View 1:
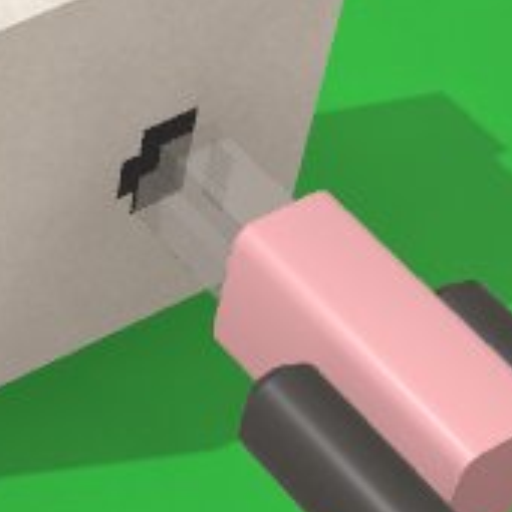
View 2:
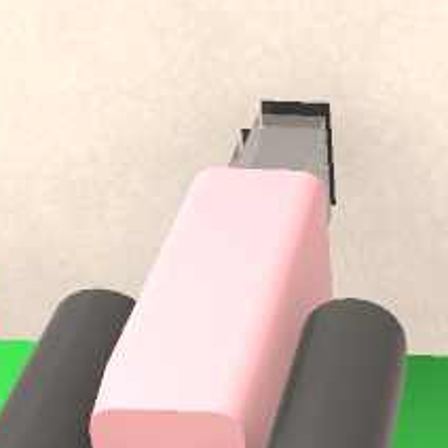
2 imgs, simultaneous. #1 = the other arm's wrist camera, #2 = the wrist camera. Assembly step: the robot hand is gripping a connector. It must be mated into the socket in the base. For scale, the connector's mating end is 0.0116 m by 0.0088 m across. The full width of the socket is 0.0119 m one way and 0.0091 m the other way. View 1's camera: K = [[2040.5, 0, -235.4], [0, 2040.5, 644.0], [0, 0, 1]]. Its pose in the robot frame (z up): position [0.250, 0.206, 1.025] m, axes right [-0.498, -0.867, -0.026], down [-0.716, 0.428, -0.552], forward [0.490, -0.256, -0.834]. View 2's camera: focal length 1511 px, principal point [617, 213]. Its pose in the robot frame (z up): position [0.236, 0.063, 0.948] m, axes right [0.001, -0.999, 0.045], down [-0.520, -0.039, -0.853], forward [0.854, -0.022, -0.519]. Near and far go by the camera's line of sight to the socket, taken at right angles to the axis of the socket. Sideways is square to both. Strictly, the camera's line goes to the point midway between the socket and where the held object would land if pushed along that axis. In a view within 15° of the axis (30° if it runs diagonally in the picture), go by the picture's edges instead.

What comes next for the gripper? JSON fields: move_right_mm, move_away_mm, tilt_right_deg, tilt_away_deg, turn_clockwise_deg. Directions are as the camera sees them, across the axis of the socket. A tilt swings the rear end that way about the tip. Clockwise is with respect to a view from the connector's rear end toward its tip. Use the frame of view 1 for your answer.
{"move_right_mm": -0.1, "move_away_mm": 0.0, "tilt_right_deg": 0, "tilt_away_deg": 0, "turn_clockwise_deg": 0}

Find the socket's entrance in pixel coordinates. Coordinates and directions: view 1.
[163, 161]

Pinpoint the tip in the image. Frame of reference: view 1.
[178, 174]

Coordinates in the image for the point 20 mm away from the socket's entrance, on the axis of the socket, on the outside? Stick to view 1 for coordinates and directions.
[280, 280]

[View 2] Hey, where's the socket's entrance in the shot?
[298, 153]

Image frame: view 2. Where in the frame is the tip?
[295, 165]

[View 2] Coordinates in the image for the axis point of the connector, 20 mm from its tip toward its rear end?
[255, 275]

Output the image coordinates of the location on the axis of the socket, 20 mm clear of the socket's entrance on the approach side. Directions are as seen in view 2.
[259, 260]

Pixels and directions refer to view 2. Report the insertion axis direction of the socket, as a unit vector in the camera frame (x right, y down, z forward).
[0.00, -0.52, 0.85]

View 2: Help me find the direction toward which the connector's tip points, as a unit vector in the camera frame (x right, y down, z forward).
[0.00, -0.52, 0.85]

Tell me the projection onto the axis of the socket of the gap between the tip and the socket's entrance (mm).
2.5 mm

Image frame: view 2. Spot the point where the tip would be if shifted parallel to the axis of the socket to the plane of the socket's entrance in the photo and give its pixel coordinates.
[300, 153]

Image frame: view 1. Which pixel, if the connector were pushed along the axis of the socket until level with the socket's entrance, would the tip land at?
[164, 160]
